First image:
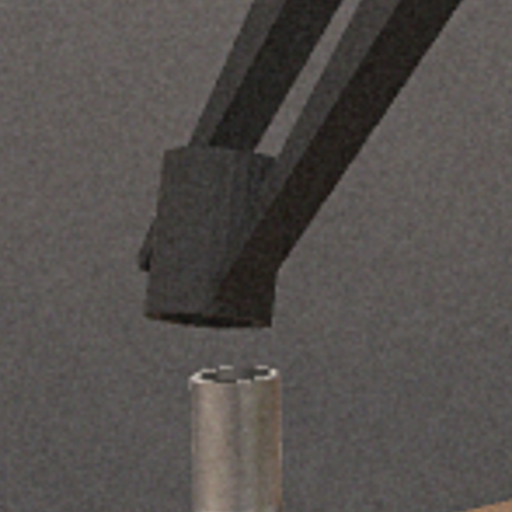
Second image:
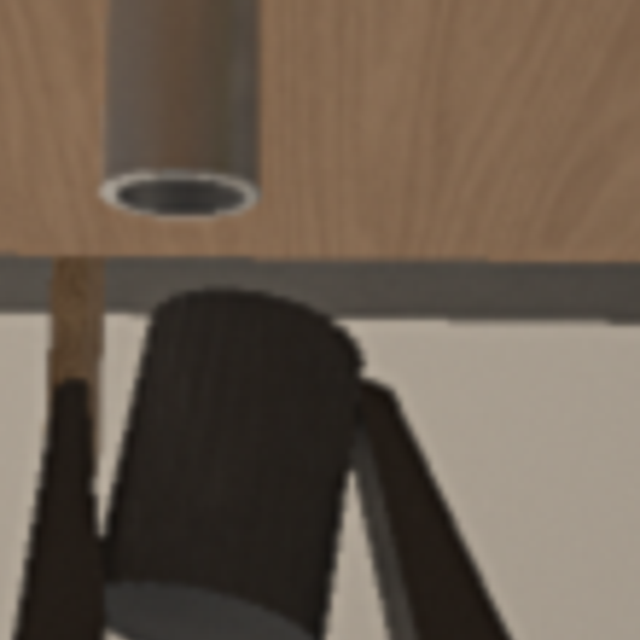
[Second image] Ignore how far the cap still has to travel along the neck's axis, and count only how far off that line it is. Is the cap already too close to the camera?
No

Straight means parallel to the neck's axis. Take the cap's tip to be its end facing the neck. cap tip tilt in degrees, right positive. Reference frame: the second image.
9

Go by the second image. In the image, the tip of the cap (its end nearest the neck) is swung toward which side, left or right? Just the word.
right

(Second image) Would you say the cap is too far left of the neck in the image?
No

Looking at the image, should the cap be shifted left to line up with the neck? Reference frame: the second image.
Yes

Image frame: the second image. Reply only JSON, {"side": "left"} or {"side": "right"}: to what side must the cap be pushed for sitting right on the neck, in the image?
{"side": "left"}

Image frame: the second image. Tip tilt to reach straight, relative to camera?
15° toward the camera.

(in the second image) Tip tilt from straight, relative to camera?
15° away from the camera.

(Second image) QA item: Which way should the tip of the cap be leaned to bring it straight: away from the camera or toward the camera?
The tip should be leaned 15° toward the camera.
